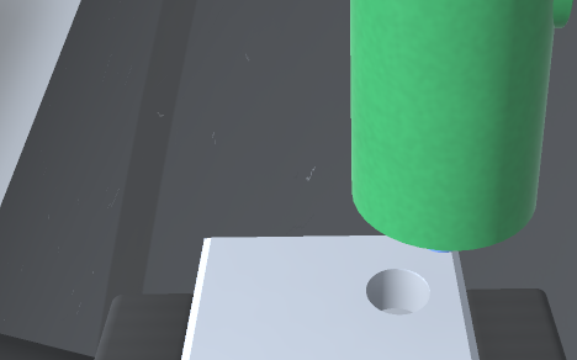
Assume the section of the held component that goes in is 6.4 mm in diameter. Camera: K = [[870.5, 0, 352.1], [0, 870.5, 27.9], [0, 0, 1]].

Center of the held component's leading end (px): [441, 237]
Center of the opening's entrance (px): [398, 290]
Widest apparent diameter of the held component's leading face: 46 px
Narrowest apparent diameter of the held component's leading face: 29 px
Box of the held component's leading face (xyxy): [418, 223, 464, 252]
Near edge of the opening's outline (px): [396, 314]
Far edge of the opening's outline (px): [399, 268]
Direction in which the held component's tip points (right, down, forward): [0.01, 0.90, 0.44]
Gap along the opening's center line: 9 mm
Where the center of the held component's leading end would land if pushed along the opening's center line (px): [437, 302]
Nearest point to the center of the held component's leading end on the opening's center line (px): [400, 226]
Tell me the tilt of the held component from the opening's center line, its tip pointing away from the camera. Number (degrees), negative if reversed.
-1
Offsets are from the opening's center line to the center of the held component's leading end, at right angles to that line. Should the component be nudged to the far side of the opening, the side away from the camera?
Yes
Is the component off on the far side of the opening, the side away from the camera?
No
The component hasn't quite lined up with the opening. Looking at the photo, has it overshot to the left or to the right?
It has overshot to the right.
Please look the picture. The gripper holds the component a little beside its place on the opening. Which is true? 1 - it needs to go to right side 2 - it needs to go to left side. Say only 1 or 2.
2
